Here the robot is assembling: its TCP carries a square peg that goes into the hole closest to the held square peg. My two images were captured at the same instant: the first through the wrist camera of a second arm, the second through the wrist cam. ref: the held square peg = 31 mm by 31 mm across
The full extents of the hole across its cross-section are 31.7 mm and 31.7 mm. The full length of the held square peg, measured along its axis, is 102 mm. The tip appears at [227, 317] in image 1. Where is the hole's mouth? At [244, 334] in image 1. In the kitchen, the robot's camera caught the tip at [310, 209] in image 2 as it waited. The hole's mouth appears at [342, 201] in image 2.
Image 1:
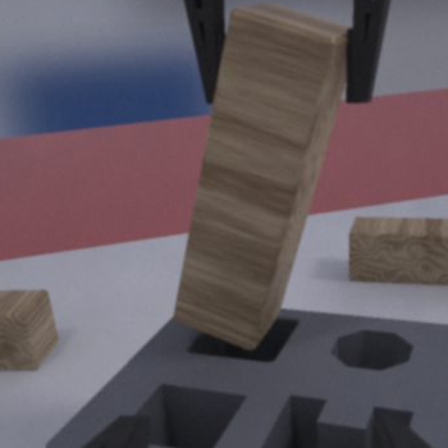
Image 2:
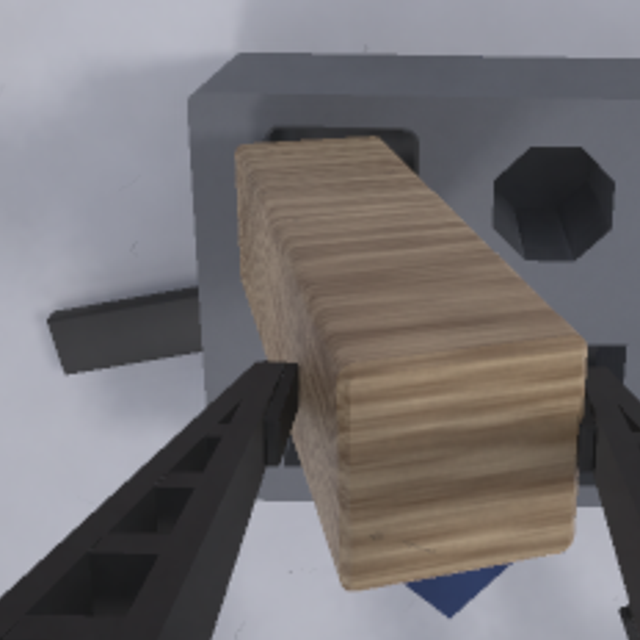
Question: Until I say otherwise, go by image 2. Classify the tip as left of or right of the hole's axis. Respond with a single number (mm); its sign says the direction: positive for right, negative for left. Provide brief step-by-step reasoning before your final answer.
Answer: Tip at [310, 209], hole at [342, 201]
Gap along the axis ≈ 6.3 mm
Pushed straight in, it lands at [314, 200]
Its miss has a component of 26.9 px left
Scale that way ≈ 4.59 px/mm
Offset = 26.9 / 4.59 = 5.9 mm
Answer: -5.9
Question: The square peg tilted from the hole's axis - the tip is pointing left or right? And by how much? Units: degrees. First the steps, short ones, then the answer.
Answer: Tip at [310, 209]
50 mm back along its center line: [365, 300]
If it were straight, that would be at [273, 305]
The difference has a component of 85.2 px right
At about 6.02 px/mm, that's 85.2 / 6.02 = 14.2 mm
Its back end leans asin(14.2 / 50) = 16° that way, so its tip points left
Answer: 16 degrees left
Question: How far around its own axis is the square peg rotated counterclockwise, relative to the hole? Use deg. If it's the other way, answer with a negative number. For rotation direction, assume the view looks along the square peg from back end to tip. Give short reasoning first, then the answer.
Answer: Across its tip, its midline runs from [243, 214] to [375, 204]
Matched to the hole, that would run from [243, 214] to [375, 204]
So it's rolled about 0°
Answer: 0
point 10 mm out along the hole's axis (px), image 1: [242, 310]
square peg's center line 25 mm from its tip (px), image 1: [242, 257]
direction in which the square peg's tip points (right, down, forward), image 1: [-0.22, 0.83, 0.52]
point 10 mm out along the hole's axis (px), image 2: [337, 216]
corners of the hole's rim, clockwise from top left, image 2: [267, 129], [415, 131], [414, 270], [272, 267]
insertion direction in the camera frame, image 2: [0.01, -0.32, 0.95]
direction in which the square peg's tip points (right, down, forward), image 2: [-0.29, -0.30, 0.91]
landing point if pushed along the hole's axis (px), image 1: [229, 333]
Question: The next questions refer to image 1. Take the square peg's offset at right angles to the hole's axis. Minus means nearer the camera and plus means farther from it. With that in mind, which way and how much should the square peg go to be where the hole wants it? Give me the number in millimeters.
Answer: -2.6 mm
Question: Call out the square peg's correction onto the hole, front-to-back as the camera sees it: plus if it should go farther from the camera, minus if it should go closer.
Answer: -2.6 mm
